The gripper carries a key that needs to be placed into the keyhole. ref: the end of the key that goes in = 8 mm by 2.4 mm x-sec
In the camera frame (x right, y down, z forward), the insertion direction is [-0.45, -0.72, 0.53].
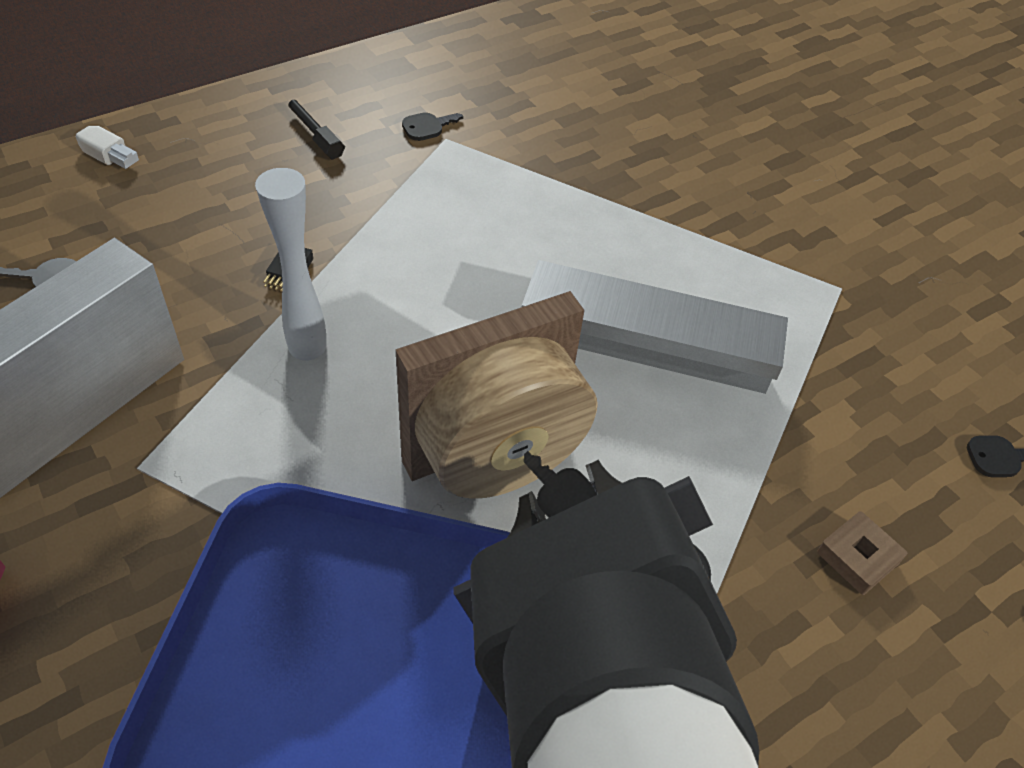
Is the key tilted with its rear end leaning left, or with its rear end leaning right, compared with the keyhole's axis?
Right
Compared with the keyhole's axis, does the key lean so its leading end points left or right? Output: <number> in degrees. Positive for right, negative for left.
-10
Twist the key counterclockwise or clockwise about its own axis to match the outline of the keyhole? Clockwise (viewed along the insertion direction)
Clockwise
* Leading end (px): (526, 453)
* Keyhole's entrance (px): (520, 449)
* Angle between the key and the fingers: 43°
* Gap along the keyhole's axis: 3 mm
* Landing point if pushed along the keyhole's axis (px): (523, 448)
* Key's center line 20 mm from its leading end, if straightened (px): (546, 484)
